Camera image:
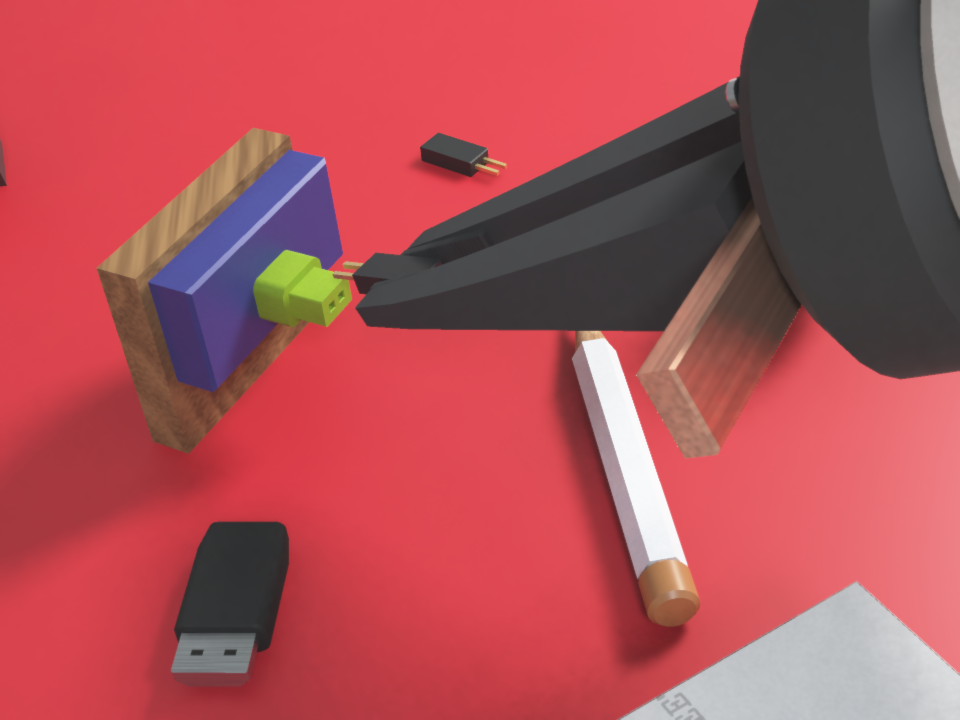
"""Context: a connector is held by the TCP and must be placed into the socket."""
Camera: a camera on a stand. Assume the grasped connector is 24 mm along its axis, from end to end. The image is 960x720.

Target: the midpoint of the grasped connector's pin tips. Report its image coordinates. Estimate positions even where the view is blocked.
[339, 269]
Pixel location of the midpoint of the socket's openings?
[336, 301]
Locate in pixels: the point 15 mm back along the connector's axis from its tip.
[396, 276]
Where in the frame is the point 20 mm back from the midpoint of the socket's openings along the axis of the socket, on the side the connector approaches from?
[420, 323]
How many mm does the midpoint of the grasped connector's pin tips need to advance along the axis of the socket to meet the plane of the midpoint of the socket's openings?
3 mm
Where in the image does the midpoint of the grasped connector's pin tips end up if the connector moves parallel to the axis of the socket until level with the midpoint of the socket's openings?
[328, 266]
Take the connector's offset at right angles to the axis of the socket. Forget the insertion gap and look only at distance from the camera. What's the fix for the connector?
Move it away from the camera.
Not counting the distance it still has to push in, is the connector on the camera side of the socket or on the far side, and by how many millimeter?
On the camera side, 7 mm.
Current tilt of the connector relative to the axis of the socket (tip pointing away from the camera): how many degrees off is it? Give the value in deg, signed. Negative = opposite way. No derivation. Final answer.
12
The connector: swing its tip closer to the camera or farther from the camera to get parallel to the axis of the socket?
Closer
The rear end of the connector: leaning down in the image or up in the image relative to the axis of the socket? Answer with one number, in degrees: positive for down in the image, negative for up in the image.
-6
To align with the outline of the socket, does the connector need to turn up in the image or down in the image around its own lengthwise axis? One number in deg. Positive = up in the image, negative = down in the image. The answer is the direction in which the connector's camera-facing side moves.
0
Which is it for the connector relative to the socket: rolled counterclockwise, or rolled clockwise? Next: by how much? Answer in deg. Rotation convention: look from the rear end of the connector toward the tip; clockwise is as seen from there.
0°
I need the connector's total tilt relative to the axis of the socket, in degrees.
13°
